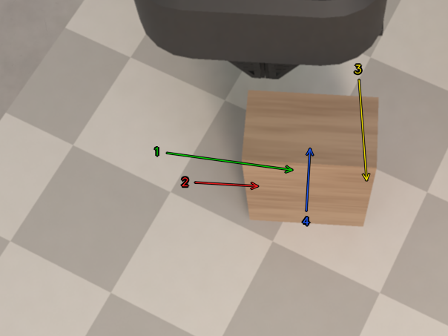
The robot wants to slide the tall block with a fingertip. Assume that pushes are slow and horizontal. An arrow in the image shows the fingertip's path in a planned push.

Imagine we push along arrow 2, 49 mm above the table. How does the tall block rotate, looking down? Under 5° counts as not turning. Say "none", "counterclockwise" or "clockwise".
counterclockwise

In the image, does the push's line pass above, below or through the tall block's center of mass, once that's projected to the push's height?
Below it

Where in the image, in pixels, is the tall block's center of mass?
(309, 163)

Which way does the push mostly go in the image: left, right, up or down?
right

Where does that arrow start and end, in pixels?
From (195, 182) to (257, 186)
